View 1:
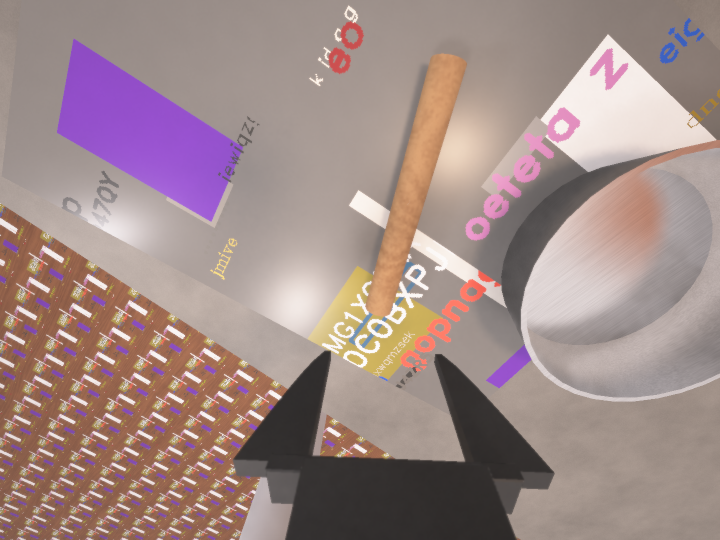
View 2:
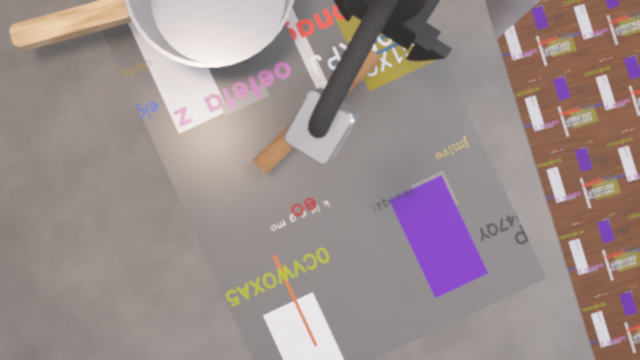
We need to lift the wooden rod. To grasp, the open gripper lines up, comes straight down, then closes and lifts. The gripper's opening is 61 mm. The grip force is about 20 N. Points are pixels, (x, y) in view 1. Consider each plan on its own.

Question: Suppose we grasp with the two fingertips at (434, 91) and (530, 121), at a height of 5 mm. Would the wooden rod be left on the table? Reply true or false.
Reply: true

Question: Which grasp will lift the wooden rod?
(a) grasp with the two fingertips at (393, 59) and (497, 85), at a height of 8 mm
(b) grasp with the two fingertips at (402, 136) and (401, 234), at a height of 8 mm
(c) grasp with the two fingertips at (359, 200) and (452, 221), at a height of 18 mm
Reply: (a)

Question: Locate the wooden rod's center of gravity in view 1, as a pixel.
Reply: (407, 205)

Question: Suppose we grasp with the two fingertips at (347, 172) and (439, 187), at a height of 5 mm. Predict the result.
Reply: It's held firmly, and lifts cleanly.

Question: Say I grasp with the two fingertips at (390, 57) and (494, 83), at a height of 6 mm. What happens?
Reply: It's held firmly, and lifts cleanly.

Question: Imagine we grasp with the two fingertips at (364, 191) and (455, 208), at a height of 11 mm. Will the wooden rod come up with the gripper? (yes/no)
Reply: yes

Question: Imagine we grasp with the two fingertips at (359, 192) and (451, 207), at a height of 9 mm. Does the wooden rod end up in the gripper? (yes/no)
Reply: yes

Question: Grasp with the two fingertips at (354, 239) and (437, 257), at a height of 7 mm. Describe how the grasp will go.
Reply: It's held firmly, and lifts cleanly.
